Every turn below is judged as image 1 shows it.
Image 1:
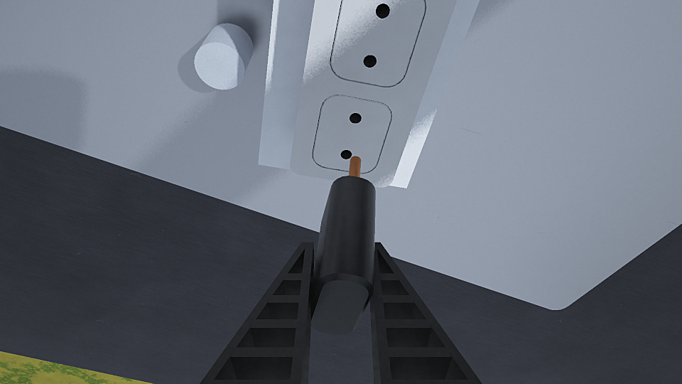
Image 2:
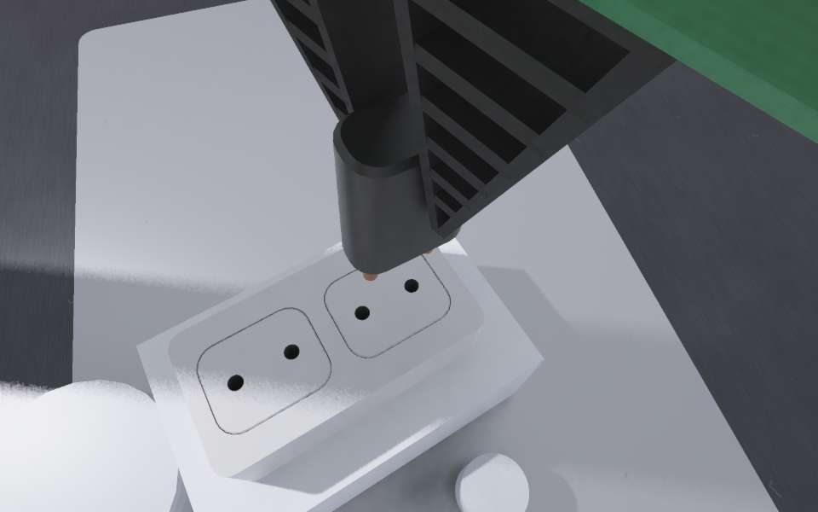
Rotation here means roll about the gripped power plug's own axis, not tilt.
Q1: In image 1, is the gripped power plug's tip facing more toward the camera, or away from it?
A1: away

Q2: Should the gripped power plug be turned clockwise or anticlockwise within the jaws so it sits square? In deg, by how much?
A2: 13° anticlockwise
